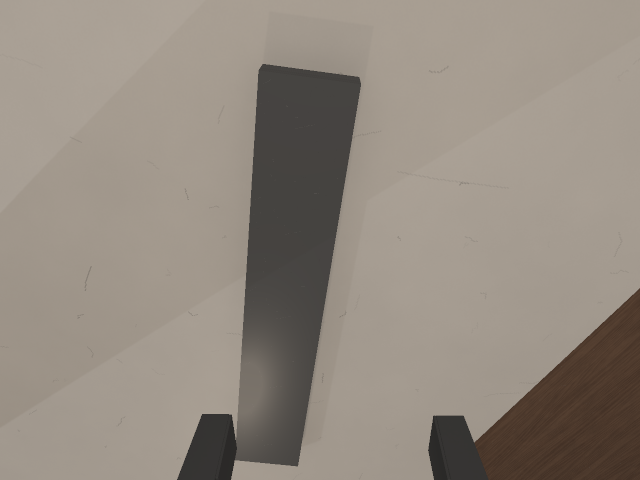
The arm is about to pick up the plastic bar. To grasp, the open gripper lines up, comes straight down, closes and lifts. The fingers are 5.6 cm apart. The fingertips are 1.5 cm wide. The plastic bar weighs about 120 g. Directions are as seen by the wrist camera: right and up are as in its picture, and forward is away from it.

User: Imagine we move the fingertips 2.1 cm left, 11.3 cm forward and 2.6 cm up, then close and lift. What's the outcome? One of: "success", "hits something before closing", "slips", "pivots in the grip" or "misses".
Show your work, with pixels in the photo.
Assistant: Open fingertips: (232, 295) and (339, 295)
Their height above the table: 0.7 cm
Way in: clear.
The fingers overlap it by 0.7 cm from their tips.
Width at the pads: 4.2 cm
Once gripped, the pads press on it about 10° from head-on.
Weight: about 120 g
Center of mass: (284, 308), 0.9 cm horizontally from the middle of where it's gripped
The pads can hold that.
Answer: success
